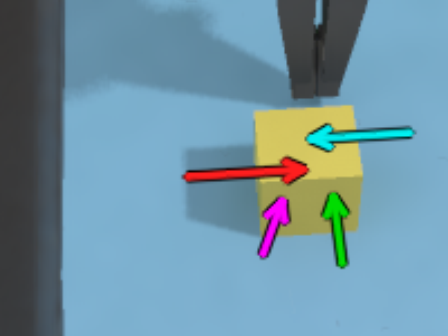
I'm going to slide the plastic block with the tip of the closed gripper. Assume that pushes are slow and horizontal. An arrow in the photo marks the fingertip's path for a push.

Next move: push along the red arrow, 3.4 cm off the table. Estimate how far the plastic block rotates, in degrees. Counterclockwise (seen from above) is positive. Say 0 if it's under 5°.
24
